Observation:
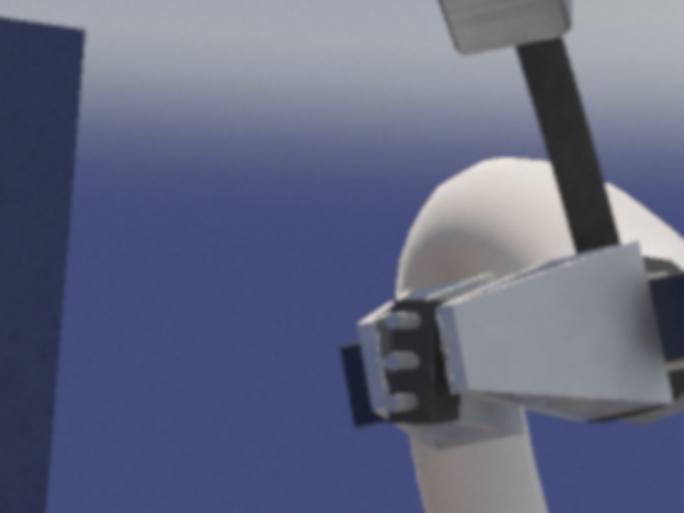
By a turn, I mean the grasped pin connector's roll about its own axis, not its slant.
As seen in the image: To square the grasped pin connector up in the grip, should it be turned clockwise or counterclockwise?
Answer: Counterclockwise
